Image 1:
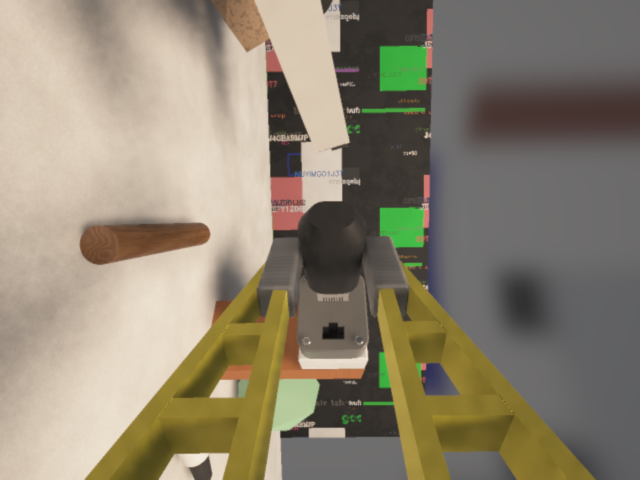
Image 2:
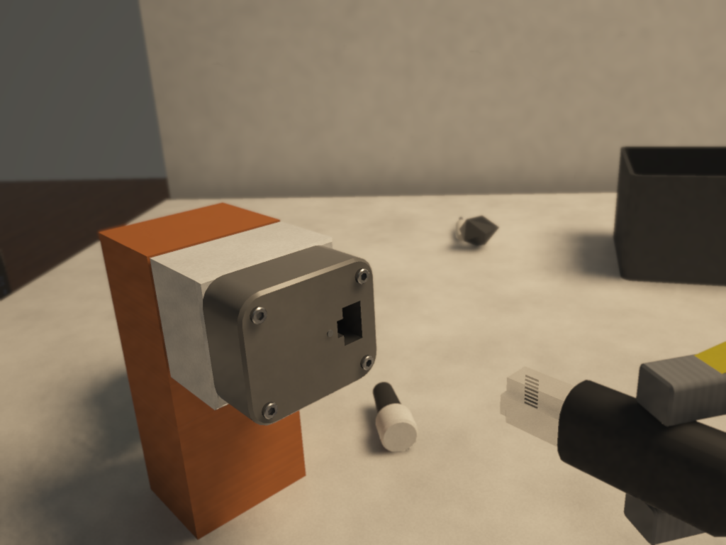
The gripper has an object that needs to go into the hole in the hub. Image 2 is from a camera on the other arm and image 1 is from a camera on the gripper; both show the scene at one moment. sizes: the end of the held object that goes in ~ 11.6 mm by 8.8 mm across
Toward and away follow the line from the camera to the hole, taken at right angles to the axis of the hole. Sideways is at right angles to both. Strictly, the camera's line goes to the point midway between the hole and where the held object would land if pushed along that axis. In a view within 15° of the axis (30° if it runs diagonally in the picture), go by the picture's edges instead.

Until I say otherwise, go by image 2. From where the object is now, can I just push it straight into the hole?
Yes. It's lined up and straight, so slide it straight in.
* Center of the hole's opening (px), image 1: (333, 332)
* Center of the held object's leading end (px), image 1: (332, 293)
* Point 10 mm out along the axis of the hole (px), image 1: (333, 327)
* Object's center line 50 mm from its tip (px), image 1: (331, 217)
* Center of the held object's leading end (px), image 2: (514, 393)
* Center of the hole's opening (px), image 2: (352, 323)
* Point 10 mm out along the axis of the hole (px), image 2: (376, 333)
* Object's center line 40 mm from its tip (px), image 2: (698, 474)
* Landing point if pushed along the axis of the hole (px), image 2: (352, 322)
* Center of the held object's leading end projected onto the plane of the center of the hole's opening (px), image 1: (333, 332)
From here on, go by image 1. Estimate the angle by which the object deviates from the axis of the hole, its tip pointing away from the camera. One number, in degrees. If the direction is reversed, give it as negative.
0
